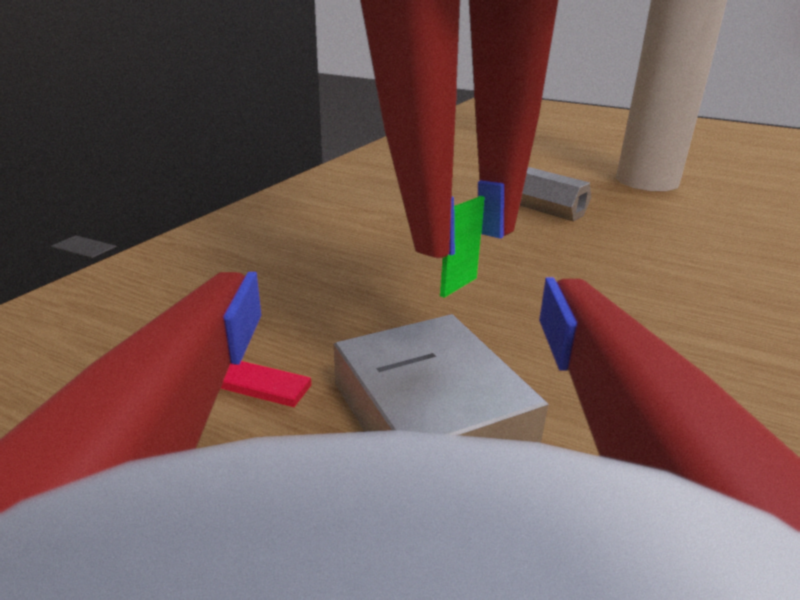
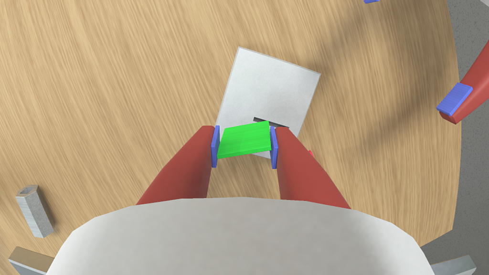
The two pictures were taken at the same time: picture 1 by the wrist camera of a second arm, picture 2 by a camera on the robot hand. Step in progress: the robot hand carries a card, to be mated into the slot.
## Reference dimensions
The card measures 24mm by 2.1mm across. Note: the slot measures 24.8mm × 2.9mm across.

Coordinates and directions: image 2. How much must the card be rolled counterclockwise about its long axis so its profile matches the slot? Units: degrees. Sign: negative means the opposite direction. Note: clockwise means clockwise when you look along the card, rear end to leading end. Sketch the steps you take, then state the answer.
Across its leading end, its midline runs from (225, 129) to (268, 122)
Matched to the slot, that would run from (225, 119) to (267, 132)
So it's rolled about 29° counterclockwise
Answer: -29

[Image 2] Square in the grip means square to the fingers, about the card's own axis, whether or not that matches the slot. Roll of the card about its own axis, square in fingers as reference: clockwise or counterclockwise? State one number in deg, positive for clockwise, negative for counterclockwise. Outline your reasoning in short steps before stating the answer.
Across its leading end, its midline runs from (225, 129) to (268, 122)
Square in the fingers, that would run from (224, 125) to (269, 126)
So it's rolled about 13° counterclockwise
Answer: -13

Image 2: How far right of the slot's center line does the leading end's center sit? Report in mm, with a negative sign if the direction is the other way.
-14.3

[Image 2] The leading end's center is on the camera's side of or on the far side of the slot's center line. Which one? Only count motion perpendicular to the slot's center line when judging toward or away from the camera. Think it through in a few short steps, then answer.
Image 2: leading end at (246, 125), slot at (271, 124)
Image 1: leading end at (458, 287), slot at (406, 362)
Let g be the gap along the axis, d the offset away from image 2's camera, and s the offset to the right in image 2
s ≈ -14.3 mm
In image 2 it looks -4.3 mm out along the axis: 0.32 g + 0.94 d + 0.12 s = -4.3
In image 1 it looks 28.1 mm out along the axis: 0.81 g + 0.28 d - 0.51 s = 28.1
Solving: g = 30.2 mm, d = -13.0 mm
Answer: camera's side

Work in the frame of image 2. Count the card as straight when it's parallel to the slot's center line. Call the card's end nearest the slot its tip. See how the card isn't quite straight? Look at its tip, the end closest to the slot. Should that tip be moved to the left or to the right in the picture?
Left

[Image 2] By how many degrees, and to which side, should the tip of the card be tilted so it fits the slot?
5° to the left

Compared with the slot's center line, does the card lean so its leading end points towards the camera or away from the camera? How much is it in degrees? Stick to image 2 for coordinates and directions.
2° towards

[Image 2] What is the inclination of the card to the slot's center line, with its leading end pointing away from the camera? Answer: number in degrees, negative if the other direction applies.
-2

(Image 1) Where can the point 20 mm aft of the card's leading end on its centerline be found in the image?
(463, 235)

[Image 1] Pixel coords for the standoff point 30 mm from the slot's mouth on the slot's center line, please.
(409, 294)

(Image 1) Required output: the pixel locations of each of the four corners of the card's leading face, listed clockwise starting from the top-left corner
(439, 296), (472, 277), (476, 278), (444, 298)

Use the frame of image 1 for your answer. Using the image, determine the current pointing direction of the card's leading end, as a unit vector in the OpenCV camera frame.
[-0.04, 0.91, 0.41]

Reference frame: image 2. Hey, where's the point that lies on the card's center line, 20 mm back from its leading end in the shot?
(245, 141)

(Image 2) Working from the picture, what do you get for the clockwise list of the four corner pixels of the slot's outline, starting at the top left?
(254, 116), (289, 127), (288, 131), (252, 120)

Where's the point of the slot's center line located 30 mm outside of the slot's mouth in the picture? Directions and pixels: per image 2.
(278, 140)

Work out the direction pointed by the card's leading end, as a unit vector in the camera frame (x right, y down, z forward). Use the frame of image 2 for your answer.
[0.05, -0.40, 0.92]

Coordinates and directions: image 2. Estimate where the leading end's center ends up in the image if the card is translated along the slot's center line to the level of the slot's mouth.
(244, 111)

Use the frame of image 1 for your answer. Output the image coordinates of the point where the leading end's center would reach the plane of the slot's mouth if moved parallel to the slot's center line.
(453, 354)

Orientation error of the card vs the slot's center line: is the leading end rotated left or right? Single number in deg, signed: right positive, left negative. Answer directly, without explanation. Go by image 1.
-1

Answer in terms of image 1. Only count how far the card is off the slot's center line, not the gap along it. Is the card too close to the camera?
No.
